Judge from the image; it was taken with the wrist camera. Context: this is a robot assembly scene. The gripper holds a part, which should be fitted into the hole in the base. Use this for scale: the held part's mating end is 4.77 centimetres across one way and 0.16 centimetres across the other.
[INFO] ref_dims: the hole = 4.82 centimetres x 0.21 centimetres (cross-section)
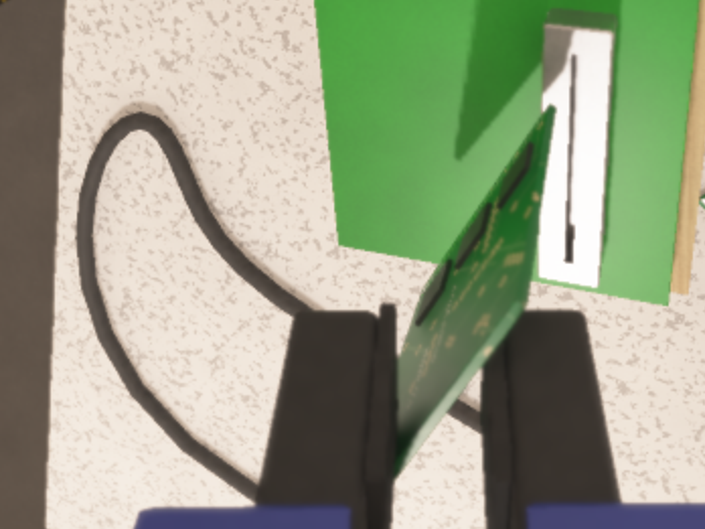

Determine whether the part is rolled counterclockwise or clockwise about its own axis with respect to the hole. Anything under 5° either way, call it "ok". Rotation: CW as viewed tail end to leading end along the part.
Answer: clockwise
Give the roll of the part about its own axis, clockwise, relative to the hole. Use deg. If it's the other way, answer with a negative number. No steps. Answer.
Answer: 29
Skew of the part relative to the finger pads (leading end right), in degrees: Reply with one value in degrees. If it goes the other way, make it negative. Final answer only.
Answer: 11
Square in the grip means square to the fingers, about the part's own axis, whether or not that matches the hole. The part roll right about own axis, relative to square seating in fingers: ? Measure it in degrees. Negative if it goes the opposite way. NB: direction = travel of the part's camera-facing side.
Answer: 29
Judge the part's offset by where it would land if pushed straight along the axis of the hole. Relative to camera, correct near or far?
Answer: Near
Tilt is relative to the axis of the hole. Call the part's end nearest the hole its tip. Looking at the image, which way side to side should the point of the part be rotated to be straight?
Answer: Right
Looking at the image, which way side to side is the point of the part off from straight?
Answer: Left
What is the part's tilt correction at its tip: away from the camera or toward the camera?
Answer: The tip needs 9° toward the camera.
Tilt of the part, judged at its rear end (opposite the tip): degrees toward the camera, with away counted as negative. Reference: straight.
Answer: 9°
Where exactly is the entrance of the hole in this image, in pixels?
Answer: x=572, y=165
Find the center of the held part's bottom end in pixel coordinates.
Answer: x=486, y=201
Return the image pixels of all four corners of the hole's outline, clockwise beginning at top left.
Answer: x=570, y=53, x=582, y=55, x=573, y=264, x=563, y=262
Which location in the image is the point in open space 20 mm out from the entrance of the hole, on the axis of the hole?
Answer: x=556, y=238
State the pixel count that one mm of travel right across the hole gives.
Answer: 5.4
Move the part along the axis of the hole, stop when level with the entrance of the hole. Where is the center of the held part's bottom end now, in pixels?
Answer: x=497, y=171
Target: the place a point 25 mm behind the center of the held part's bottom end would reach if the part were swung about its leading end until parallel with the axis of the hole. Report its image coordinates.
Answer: x=451, y=303
